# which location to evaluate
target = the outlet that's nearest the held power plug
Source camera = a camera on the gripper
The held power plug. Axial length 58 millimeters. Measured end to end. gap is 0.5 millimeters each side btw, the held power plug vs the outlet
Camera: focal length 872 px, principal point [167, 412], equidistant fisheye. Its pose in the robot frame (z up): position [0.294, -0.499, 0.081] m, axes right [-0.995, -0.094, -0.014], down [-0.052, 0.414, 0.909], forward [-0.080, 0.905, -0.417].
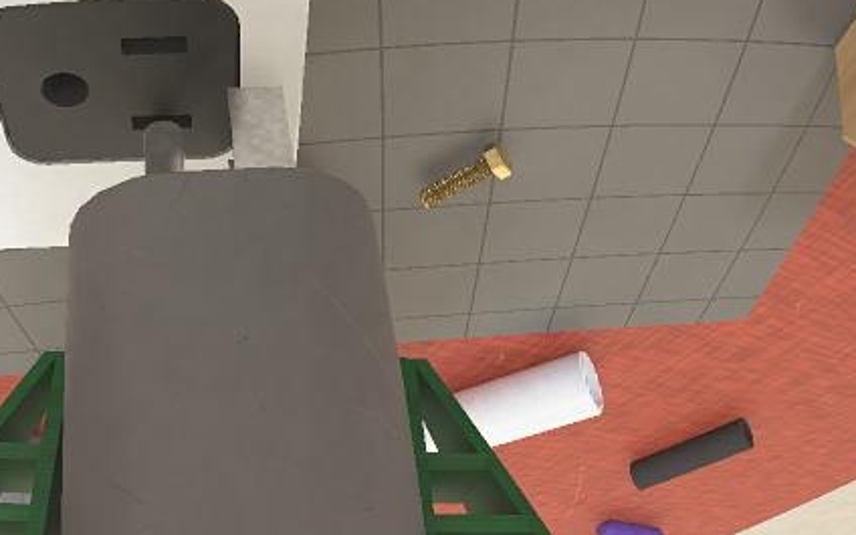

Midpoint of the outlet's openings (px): [114, 87]
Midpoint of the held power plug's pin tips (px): [211, 128]
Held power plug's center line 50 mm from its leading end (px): [240, 528]
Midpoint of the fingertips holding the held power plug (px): [235, 364]
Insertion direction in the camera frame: [0.01, -0.91, 0.42]
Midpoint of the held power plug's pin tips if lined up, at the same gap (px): [113, 94]
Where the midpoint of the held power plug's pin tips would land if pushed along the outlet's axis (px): [211, 121]

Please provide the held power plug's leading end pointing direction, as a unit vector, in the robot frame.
[0.04, 0.01, -1.00]

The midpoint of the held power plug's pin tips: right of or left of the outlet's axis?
Right

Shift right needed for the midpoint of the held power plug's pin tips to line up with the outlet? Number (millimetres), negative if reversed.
-11.7

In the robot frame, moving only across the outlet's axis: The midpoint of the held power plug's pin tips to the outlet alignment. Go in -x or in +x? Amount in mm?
+x, 12.1 mm

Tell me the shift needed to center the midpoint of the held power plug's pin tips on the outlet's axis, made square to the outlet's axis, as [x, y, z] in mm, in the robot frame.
[12.1, -4.6, 0.0]

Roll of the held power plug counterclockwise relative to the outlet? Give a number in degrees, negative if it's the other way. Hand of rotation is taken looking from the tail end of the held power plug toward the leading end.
0

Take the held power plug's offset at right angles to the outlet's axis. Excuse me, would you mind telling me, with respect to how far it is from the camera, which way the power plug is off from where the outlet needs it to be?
Too far from the camera

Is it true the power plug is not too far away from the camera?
No

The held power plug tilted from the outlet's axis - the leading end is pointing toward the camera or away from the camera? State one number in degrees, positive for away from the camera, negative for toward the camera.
0

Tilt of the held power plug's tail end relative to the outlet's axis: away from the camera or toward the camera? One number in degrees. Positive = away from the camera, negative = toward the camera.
0

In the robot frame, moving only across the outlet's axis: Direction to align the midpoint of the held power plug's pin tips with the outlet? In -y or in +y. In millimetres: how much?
-y, 4.6 mm

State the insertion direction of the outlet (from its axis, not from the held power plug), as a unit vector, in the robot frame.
[0.00, 0.00, -1.00]

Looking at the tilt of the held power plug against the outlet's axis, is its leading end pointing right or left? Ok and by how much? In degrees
Left, 2°

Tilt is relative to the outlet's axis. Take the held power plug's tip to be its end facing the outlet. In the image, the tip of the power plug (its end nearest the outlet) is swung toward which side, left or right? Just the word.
left
